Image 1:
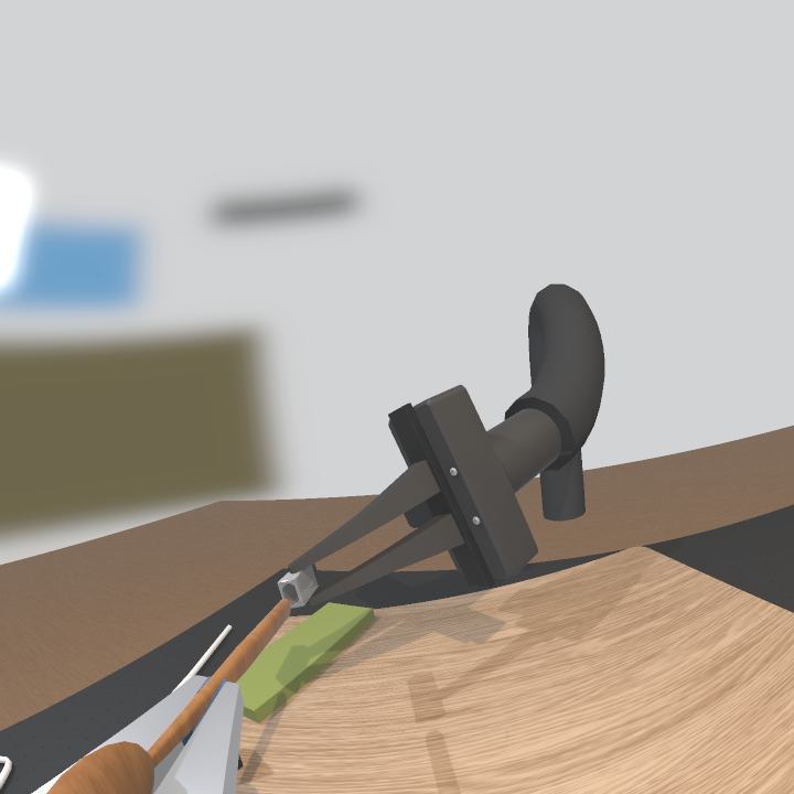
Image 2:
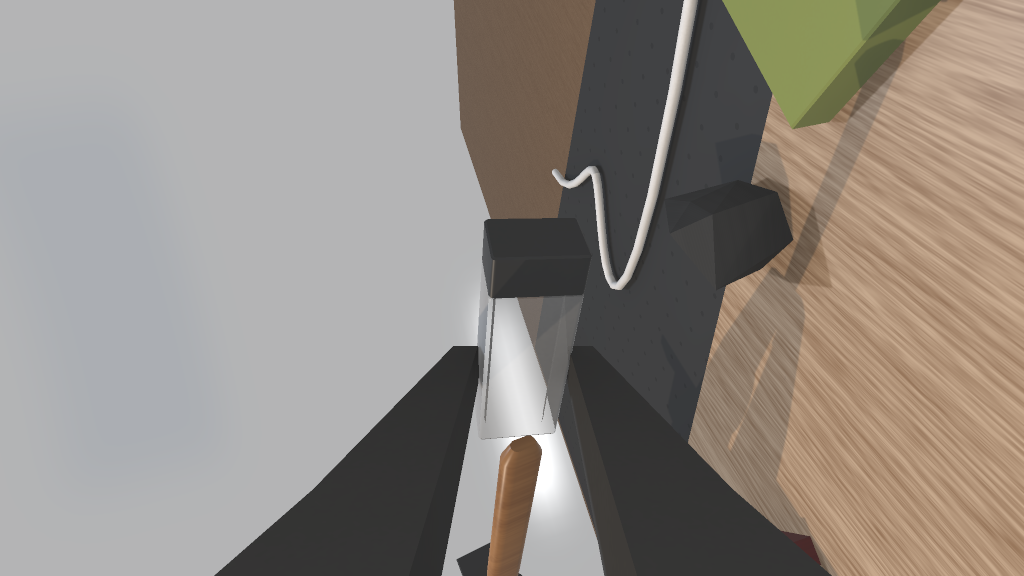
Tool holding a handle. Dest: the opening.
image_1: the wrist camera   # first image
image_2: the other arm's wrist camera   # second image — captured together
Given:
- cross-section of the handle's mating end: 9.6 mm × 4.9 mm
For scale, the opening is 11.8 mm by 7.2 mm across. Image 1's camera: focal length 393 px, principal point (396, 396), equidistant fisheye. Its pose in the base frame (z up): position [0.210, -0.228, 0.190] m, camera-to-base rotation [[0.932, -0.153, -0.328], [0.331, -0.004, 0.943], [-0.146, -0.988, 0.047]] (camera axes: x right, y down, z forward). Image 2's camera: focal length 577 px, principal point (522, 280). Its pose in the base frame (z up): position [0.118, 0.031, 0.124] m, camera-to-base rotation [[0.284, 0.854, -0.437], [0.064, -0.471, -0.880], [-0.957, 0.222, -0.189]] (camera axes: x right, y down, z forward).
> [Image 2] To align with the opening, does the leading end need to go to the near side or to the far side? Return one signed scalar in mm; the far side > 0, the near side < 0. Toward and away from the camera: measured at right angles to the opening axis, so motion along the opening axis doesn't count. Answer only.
-0.6
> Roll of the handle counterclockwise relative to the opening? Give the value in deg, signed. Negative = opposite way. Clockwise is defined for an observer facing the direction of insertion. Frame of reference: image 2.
-17.7
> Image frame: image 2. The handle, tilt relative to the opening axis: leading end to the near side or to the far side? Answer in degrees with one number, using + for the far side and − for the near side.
0.0
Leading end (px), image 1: (287, 605)
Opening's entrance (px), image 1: (290, 594)
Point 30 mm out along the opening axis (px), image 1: (272, 614)
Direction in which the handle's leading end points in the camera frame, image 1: [0.00, 0.18, 0.98]
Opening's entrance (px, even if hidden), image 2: (513, 415)
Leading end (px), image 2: (523, 443)
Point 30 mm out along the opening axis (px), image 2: (503, 495)
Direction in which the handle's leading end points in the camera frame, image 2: [0.09, -0.77, -0.64]
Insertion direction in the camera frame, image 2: [0.09, -0.77, -0.64]
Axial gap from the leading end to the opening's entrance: 9.6 mm
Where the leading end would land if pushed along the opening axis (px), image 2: (527, 415)
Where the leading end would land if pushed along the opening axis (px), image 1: (292, 599)
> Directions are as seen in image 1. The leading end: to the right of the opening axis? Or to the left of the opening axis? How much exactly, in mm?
Right, 0.9 mm
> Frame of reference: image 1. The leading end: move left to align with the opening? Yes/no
Yes
